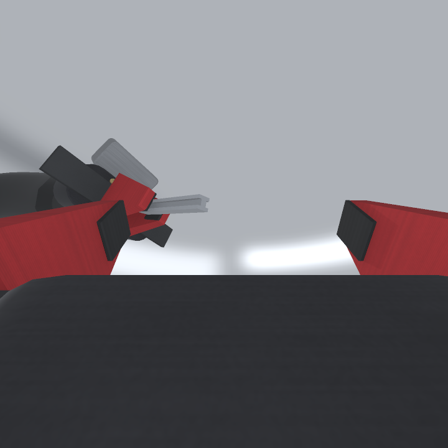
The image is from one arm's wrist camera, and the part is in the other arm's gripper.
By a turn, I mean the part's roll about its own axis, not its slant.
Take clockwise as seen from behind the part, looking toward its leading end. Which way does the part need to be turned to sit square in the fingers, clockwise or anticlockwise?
anticlockwise
